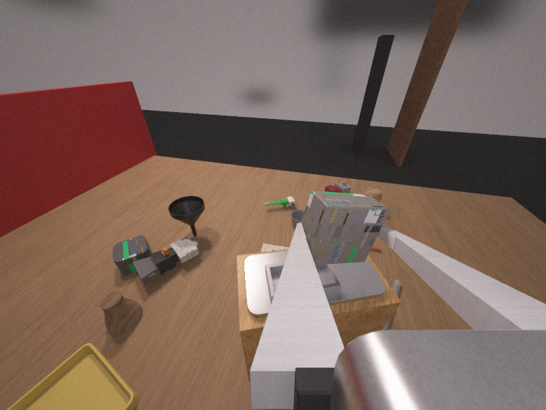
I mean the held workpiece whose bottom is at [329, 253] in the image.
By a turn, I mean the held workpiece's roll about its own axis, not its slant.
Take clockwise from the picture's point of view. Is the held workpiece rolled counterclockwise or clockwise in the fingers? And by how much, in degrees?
Counterclockwise, 16°

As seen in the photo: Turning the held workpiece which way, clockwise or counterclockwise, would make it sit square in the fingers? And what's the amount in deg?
Clockwise, 16°

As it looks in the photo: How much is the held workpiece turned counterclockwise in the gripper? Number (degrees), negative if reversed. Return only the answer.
16
